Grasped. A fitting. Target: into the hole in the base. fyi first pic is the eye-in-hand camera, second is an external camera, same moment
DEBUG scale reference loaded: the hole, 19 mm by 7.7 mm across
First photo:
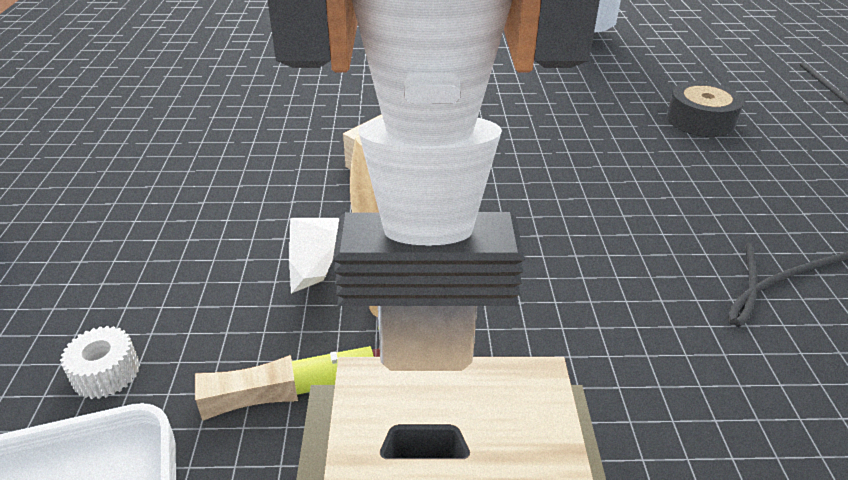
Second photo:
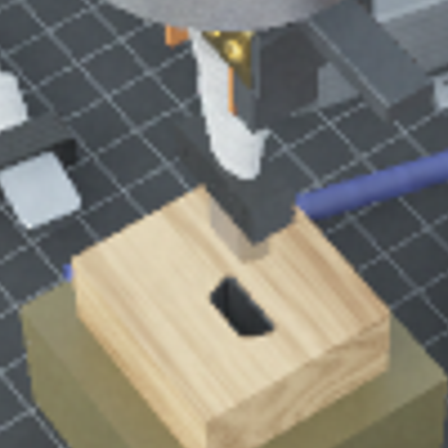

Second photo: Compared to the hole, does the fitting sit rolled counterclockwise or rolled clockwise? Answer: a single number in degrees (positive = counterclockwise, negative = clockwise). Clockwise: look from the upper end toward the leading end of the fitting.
0
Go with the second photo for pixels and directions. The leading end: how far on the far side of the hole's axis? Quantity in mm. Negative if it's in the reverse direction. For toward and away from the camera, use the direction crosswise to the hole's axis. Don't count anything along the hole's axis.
0.0
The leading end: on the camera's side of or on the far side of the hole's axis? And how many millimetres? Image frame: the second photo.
0.0 mm
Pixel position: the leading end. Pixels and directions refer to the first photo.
(426, 359)
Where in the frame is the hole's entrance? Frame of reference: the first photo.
(424, 441)
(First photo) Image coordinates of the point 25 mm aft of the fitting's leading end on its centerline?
(427, 268)
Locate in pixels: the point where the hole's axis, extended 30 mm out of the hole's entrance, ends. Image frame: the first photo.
(426, 355)
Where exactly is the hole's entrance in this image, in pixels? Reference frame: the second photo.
(239, 309)
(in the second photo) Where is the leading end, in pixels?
(237, 241)
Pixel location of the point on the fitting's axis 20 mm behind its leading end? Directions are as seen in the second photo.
(235, 191)
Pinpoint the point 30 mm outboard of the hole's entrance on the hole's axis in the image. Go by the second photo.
(237, 238)
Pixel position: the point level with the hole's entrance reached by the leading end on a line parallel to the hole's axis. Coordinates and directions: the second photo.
(239, 309)
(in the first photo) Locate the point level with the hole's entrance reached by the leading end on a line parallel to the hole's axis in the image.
(424, 441)
